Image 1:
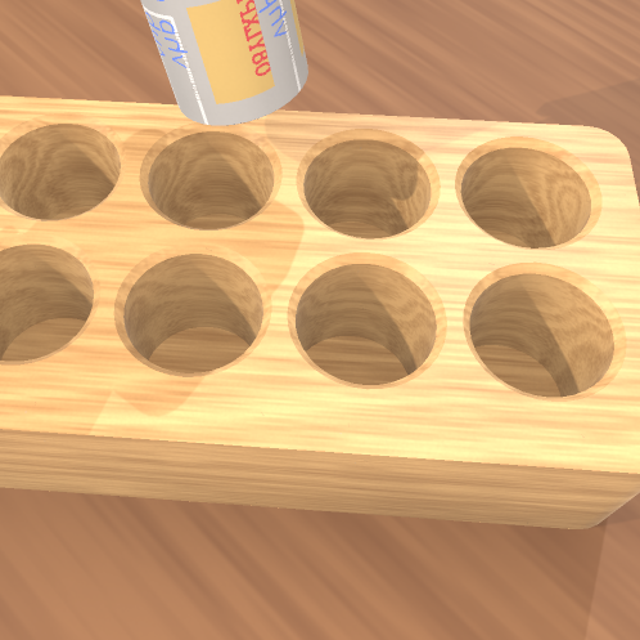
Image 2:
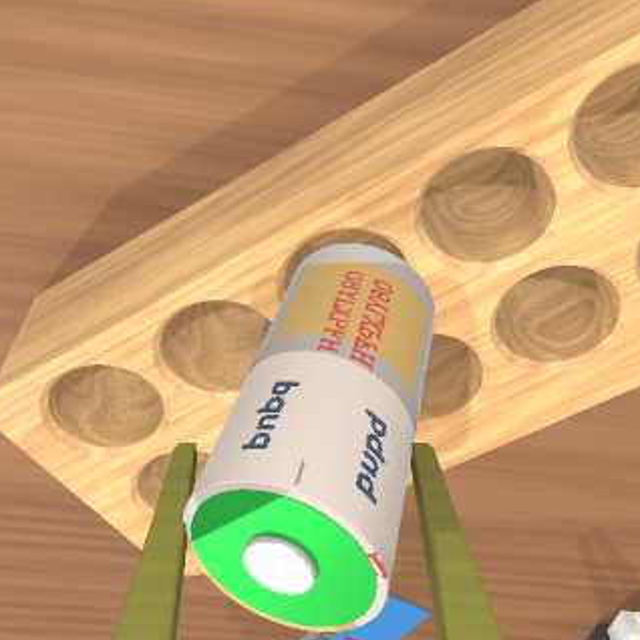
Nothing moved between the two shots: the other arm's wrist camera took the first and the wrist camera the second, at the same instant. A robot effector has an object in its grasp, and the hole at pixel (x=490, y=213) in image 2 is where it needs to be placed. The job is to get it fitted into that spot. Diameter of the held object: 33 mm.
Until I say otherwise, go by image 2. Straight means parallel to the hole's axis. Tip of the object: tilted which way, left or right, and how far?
16.1° to the right
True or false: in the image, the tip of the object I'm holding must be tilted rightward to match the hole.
False
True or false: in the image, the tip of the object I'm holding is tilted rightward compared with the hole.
True
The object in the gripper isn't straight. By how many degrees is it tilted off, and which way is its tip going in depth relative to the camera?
5.6°, tip away from the camera
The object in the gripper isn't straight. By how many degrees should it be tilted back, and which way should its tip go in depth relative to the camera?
5.6°, tip toward the camera
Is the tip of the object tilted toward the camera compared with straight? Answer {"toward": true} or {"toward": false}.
{"toward": false}
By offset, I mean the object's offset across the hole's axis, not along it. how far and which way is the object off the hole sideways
34.8 mm left
